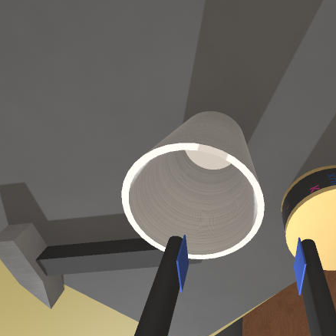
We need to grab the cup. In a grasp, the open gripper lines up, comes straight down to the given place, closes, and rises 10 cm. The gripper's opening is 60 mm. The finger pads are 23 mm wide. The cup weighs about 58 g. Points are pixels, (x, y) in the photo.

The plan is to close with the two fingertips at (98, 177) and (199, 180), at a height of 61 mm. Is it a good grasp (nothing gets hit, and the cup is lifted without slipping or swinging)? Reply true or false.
true
